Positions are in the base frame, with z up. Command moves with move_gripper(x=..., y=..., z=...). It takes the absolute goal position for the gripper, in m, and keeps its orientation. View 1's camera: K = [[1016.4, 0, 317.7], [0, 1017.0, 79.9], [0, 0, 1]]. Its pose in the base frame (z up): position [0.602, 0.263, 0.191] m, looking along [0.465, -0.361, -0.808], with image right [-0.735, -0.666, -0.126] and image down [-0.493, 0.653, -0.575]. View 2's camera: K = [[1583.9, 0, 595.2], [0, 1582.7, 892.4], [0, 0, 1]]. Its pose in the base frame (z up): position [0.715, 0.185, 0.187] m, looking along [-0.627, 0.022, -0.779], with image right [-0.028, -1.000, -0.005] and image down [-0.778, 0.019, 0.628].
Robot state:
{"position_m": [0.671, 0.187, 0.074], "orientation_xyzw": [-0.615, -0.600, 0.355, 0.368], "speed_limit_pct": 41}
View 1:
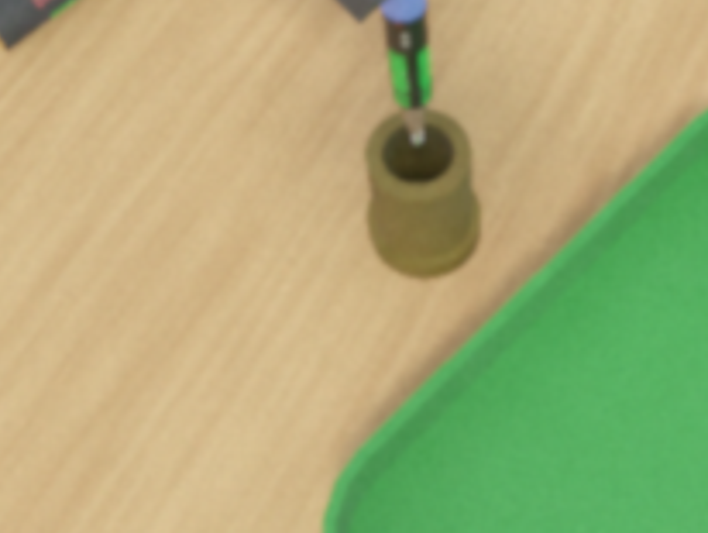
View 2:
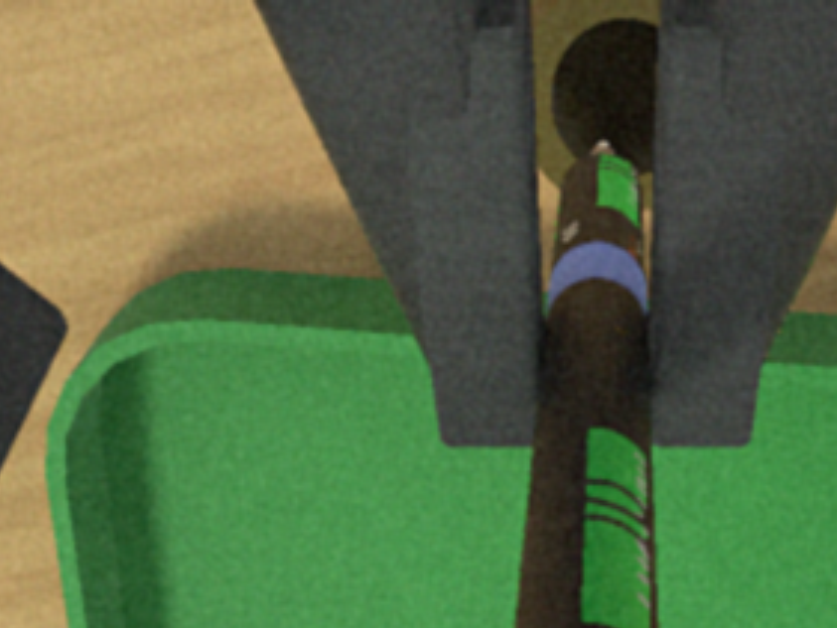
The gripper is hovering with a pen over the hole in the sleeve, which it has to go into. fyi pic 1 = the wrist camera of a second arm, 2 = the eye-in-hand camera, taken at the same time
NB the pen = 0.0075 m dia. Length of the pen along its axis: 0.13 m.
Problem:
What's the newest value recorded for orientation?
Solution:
[-0.615, -0.600, 0.355, 0.368]

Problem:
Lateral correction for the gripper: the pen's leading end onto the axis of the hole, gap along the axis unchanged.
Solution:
move_gripper(x=0.673, y=0.185, z=0.074)
